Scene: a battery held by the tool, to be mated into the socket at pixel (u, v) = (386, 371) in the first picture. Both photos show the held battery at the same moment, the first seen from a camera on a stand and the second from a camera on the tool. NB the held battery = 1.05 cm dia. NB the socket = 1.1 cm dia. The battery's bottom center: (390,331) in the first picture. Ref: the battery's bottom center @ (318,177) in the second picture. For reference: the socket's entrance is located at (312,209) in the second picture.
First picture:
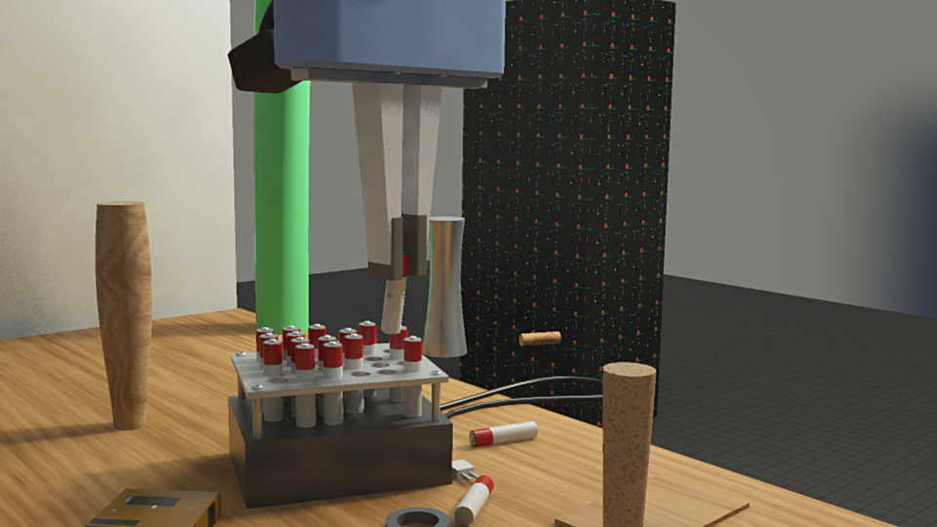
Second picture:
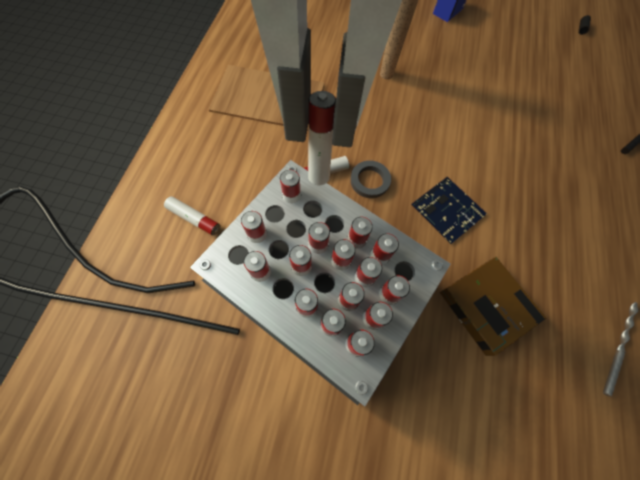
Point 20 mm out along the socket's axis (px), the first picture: (386,336)
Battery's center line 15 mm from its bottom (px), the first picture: (393,305)
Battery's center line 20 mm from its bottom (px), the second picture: (320,147)
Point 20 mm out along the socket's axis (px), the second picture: (313,190)
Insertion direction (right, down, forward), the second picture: [-0.03, 0.36, 0.93]
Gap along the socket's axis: 2.44 cm
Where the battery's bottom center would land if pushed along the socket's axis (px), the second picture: (317,201)
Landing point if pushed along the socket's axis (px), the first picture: (390,374)
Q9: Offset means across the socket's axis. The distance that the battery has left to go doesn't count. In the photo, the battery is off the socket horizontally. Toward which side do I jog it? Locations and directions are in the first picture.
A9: The left side
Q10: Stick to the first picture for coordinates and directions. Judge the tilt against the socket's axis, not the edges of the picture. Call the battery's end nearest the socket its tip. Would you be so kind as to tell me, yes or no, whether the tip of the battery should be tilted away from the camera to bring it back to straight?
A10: No
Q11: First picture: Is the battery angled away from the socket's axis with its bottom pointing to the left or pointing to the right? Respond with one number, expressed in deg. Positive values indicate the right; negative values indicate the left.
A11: -6
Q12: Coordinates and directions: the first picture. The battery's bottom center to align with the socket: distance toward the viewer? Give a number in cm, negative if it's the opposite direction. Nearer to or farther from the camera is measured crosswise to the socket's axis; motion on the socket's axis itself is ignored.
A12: -0.54
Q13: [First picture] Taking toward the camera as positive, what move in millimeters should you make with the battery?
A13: -5.4 mm
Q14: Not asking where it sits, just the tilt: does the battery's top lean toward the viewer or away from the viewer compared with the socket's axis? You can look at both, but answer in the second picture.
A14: Away
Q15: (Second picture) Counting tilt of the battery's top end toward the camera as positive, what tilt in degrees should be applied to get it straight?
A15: 8°
